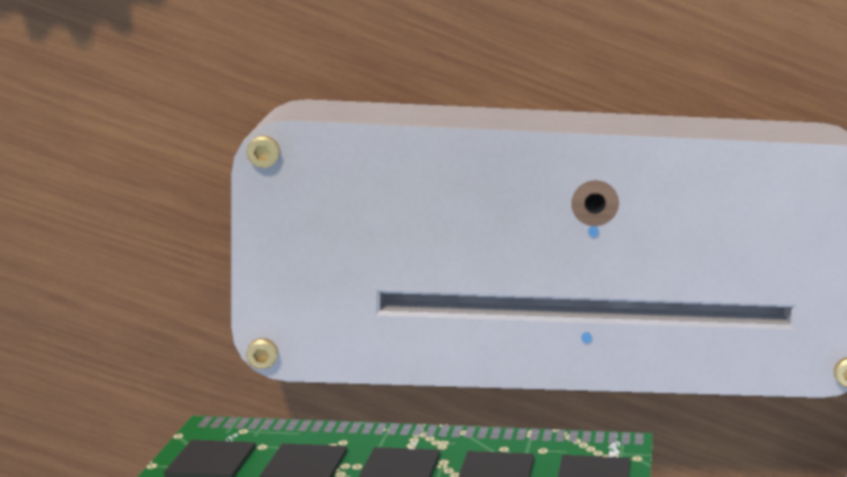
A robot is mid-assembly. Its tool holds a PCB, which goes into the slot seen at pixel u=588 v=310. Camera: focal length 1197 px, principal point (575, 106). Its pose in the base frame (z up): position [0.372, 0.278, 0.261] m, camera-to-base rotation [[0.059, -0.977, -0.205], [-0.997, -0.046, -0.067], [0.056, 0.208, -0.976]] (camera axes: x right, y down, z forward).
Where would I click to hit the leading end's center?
(418, 428)
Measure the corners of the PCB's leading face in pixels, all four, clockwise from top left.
(201, 415), (642, 432), (642, 441), (202, 424)
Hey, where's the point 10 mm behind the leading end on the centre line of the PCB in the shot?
(404, 459)
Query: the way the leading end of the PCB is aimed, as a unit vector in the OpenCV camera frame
[0.09, -0.20, 0.98]
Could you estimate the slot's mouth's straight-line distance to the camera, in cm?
22.0 cm
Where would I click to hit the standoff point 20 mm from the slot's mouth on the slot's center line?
(596, 355)
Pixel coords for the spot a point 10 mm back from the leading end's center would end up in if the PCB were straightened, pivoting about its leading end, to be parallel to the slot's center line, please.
(414, 460)
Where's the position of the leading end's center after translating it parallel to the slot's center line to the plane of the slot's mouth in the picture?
(430, 350)
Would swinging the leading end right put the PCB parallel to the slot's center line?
No
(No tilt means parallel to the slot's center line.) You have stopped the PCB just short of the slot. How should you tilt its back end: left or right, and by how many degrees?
Right, 8.3°
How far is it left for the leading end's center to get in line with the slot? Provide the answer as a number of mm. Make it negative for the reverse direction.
-28.4
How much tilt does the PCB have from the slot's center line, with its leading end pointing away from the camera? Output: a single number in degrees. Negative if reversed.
0.5
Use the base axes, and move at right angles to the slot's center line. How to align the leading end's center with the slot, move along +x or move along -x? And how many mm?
+x, 8.7 mm
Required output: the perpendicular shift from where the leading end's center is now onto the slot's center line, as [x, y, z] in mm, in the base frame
[8.7, -28.0, 0.0]
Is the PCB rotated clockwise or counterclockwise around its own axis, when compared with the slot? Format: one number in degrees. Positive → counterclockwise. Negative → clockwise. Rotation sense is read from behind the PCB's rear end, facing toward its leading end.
3.6
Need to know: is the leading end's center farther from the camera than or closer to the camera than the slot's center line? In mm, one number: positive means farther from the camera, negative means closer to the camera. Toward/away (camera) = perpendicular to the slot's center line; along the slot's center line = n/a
7.3
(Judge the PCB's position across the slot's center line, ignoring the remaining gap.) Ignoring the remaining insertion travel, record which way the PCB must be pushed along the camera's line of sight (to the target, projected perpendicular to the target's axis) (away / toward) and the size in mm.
Toward, 7.3 mm
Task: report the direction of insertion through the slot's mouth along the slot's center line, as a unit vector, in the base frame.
[0.00, 0.00, -1.00]
